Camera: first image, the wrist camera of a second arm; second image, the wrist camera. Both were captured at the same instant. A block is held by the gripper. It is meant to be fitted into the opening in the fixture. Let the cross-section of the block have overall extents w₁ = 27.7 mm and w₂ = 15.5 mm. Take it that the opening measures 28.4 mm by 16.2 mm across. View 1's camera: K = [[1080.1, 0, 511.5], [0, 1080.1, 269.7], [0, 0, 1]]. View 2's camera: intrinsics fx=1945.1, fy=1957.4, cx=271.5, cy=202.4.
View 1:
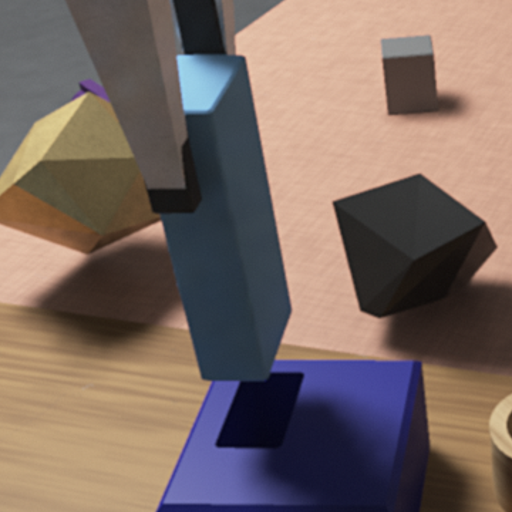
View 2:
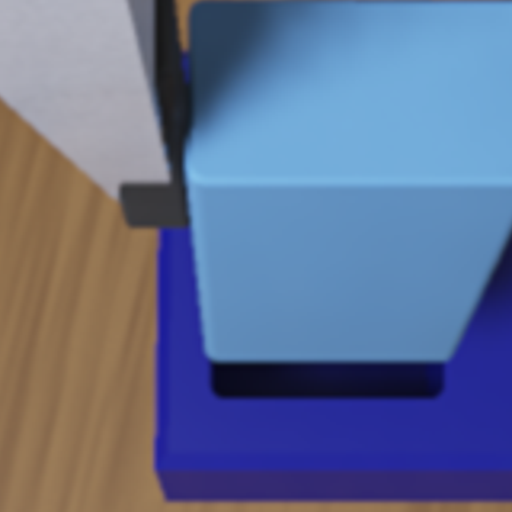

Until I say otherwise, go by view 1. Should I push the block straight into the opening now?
Yes. It's lined up and straight, so slide it straight in.
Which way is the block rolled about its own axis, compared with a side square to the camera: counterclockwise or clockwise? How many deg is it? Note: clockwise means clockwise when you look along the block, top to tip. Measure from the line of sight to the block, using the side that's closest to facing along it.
21 deg clockwise
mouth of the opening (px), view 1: (261, 408)
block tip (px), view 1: (248, 344)
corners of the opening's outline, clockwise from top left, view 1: (243, 371), (305, 371), (281, 448), (213, 448)
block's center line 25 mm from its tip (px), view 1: (229, 256)
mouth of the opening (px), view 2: (327, 333)
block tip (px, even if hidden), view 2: (329, 292)
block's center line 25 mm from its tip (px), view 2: (339, 232)
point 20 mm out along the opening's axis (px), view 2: (332, 293)
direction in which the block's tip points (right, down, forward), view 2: [-0.01, 0.28, 0.96]
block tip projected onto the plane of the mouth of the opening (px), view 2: (324, 331)
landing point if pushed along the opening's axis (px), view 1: (262, 407)
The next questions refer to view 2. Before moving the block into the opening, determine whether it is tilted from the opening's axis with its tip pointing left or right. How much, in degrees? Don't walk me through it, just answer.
0 deg
